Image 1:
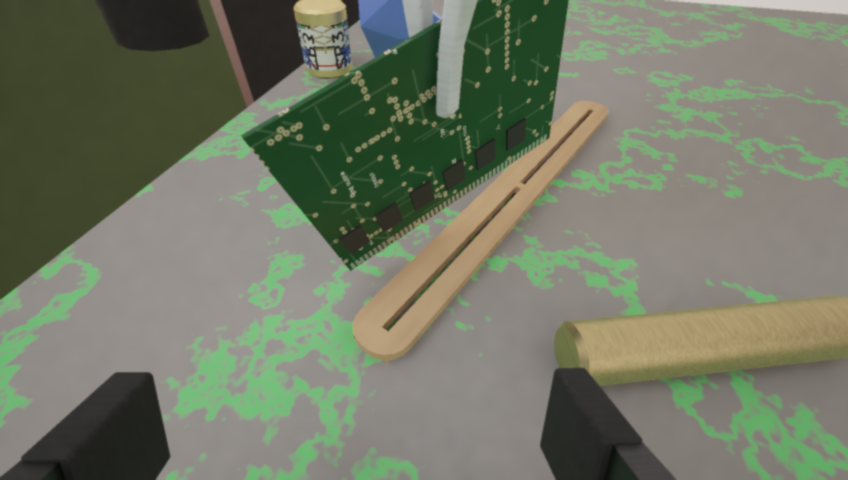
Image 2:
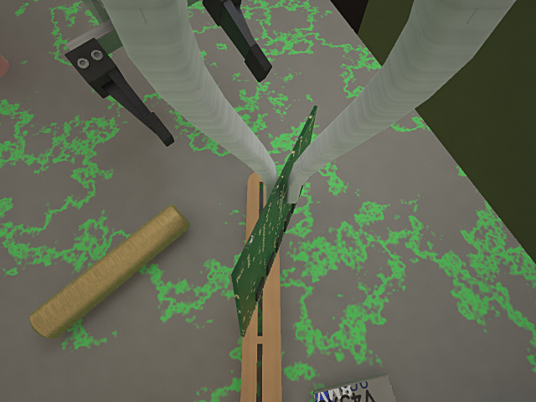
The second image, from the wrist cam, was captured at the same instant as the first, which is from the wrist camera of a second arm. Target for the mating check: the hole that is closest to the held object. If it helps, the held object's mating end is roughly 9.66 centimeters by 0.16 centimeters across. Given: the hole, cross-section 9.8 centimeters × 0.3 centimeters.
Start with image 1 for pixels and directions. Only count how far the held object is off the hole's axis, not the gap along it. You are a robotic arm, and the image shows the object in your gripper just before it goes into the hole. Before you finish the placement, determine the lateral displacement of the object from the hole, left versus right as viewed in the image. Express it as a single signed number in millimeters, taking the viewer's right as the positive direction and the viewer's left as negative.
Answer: -6.3 mm
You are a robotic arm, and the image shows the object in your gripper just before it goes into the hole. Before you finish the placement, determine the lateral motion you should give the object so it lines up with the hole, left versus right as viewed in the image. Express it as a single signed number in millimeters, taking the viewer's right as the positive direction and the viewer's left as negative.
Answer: +6.3 mm
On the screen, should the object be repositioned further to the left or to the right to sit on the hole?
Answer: It should be repositioned further to the right.
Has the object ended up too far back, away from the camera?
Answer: Yes
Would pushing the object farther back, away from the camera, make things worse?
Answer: Yes
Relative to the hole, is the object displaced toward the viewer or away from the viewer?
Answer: Away from the viewer
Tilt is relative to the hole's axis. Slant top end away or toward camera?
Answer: away
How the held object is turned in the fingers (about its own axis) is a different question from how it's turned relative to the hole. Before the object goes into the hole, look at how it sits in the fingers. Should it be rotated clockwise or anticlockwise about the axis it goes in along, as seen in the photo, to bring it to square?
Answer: It should be rotated anticlockwise.
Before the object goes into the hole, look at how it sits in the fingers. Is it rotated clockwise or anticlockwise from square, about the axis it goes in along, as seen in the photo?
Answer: It's rotated clockwise from square.
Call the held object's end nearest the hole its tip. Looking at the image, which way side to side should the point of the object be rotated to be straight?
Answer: Left
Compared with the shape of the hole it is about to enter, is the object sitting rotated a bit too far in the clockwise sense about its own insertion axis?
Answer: Yes
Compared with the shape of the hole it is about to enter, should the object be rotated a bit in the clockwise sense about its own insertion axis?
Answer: No
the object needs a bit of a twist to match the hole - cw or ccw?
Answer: ccw
